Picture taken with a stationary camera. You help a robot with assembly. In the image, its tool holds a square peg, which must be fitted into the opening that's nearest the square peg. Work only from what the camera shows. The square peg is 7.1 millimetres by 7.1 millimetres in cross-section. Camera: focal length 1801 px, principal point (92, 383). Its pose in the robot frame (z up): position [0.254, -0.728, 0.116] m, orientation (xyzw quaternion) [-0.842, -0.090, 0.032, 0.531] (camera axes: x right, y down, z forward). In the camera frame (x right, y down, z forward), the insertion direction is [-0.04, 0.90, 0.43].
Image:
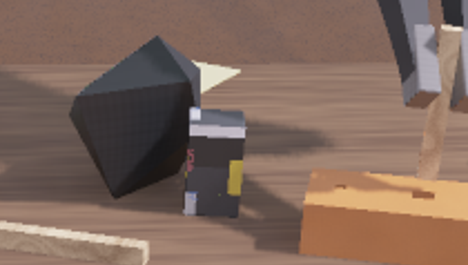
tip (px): (426, 177)
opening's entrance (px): (423, 195)
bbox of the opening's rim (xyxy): [411, 190, 435, 199]
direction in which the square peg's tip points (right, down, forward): [-0.08, 0.91, 0.40]
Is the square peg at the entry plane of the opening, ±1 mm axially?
no
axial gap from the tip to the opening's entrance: 5.2 mm
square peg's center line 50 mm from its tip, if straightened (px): (444, 39)
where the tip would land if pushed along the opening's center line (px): (425, 191)
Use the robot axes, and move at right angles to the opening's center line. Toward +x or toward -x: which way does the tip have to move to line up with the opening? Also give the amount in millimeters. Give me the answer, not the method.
-x, 0.5 mm
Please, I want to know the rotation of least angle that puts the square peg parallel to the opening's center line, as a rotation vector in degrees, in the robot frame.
[2, -2, 0]
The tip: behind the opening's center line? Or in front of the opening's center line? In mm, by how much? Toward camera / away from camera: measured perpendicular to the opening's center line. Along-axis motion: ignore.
Can't tell exactly from this view: probably between 3.0 mm in front and 8.0 mm behind. I'd look again from closer, or from another side.
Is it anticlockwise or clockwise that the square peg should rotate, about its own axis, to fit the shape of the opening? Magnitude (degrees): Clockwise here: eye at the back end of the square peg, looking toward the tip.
Can't tell exactly from this view: probably between 44 degrees clockwise and 8 degrees anticlockwise. I'd look again from closer, or from another side.
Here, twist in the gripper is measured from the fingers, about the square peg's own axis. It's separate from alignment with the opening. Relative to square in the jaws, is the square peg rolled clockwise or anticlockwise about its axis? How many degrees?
Can't tell exactly from this view: somewhere between 35 degrees clockwise and 17 degrees anticlockwise. A closer look or another angle would help.
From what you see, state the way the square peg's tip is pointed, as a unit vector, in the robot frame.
[-0.03, -0.04, -1.00]
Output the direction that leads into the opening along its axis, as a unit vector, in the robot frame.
[0.00, 0.00, -1.00]
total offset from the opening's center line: 4.2 mm
